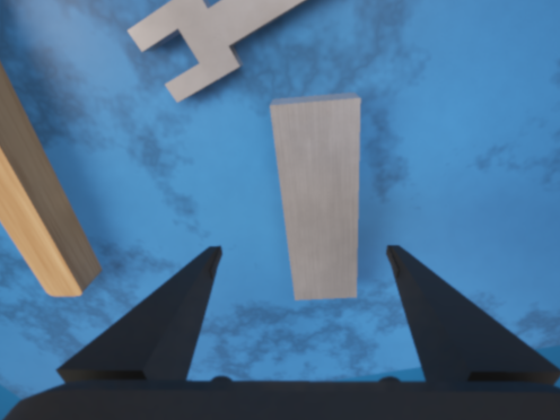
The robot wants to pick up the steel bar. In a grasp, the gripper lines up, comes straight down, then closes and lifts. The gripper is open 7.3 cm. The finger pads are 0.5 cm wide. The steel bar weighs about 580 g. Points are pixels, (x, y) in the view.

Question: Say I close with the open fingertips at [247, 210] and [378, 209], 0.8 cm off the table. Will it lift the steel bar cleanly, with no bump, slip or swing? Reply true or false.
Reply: true
